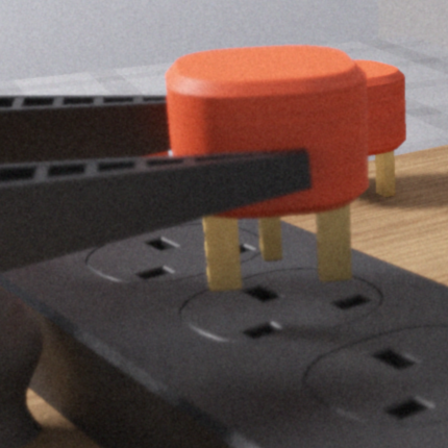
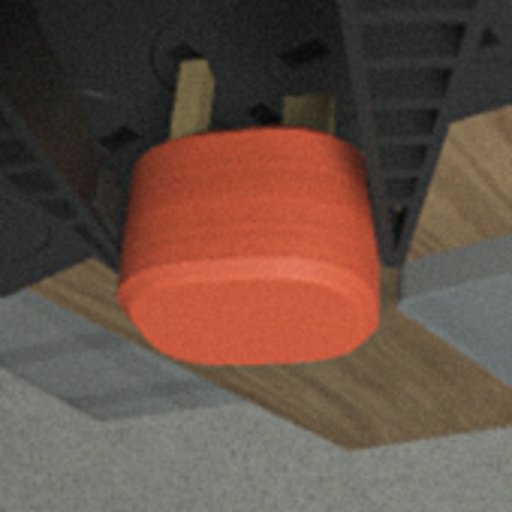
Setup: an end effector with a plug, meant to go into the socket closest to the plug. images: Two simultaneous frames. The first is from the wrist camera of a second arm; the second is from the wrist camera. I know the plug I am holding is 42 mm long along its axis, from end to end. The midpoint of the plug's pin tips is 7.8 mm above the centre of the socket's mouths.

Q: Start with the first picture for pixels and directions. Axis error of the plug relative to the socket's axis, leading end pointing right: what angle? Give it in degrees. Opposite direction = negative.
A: -1
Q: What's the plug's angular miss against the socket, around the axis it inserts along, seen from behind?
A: 27 degrees clockwise
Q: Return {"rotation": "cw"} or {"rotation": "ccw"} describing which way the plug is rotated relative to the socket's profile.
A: {"rotation": "cw"}
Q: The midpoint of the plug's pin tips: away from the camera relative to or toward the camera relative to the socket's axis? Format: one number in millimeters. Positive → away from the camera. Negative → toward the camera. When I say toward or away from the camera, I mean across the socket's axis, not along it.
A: 0.5
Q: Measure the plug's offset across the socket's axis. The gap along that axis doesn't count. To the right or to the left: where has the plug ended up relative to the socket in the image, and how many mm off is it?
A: To the left, 0.8 mm
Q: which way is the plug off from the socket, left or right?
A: left
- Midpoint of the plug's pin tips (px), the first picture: x=275, y=267
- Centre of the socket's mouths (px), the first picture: x=281, y=302
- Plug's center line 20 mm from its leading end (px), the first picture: x=270, y=173
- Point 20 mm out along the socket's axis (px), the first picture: x=275, y=211
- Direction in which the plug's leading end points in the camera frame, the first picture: [0.03, 0.91, 0.42]
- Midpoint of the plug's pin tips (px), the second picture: x=266, y=102
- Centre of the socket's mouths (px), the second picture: x=268, y=70
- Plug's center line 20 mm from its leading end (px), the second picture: x=257, y=202
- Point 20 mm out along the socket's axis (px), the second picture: x=258, y=164
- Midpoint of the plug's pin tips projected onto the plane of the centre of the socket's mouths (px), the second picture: x=270, y=67
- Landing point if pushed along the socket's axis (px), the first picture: x=277, y=302
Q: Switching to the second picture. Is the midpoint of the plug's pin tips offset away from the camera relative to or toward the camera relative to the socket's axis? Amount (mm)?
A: 0.9 mm toward
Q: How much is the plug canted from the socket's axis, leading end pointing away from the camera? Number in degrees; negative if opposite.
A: -1
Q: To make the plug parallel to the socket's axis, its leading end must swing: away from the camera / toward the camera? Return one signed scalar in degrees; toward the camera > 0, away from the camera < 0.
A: -1
